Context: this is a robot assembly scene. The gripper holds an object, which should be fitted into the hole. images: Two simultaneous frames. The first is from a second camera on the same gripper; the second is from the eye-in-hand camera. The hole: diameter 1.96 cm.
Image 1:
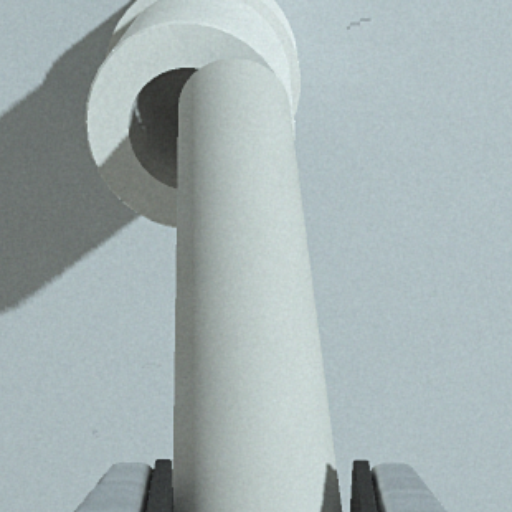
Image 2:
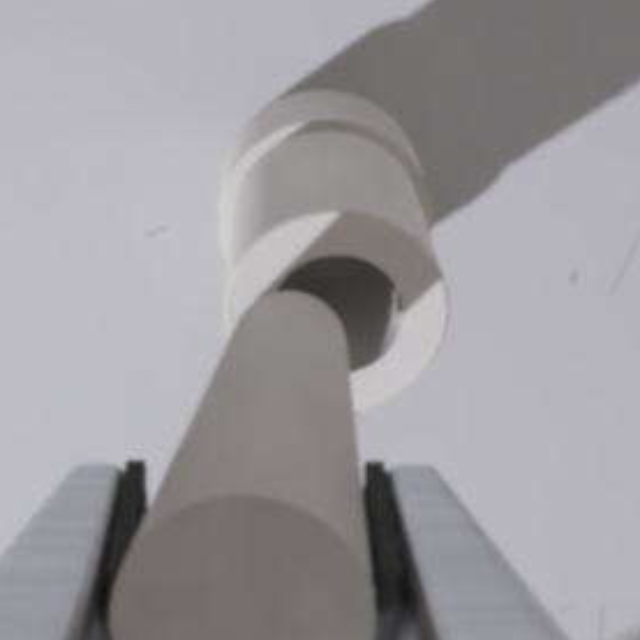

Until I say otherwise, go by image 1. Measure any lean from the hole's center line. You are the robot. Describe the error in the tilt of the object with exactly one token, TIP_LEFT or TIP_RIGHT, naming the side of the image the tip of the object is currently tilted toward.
TIP_LEFT
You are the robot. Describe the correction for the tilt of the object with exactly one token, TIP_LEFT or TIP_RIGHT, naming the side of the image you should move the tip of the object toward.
TIP_RIGHT
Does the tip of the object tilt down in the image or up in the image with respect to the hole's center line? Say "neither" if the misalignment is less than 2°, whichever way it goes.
Up
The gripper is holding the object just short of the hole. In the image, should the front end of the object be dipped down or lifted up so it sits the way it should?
down
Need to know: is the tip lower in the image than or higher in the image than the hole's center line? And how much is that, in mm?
Higher, 4 mm
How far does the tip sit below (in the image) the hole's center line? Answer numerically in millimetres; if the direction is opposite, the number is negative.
-4
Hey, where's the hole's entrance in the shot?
(190, 131)
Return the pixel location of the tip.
(234, 109)
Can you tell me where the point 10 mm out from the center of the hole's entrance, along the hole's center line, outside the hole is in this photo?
(185, 148)
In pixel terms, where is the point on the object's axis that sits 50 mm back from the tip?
(246, 329)
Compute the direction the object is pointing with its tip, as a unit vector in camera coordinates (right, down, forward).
[-0.08, -0.72, 0.68]
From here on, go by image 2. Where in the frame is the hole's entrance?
(336, 316)
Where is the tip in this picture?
(288, 349)
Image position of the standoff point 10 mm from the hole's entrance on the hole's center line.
(340, 347)
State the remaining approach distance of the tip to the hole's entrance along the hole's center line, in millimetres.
3 mm
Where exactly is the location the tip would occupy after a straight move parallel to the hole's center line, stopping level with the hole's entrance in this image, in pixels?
(288, 340)
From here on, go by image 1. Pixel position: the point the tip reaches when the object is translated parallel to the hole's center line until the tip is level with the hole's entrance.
(234, 105)
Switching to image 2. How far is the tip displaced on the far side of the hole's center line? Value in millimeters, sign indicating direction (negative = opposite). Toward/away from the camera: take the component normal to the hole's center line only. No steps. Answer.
3
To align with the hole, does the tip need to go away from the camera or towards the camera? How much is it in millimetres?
Towards, 3 mm
